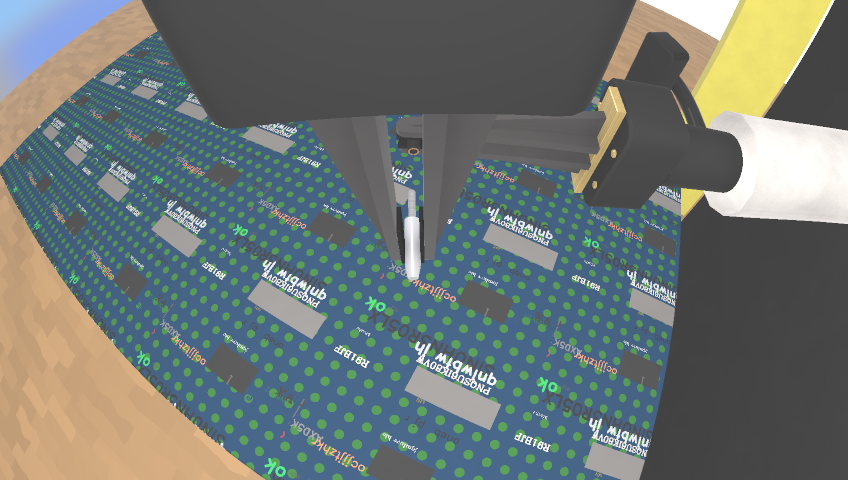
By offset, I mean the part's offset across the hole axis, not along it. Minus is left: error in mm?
-1.3 mm
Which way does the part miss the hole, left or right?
left
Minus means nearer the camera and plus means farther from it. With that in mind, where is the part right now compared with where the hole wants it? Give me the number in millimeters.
-2.4 mm
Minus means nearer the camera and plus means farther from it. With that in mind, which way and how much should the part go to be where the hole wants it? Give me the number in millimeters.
+2.4 mm
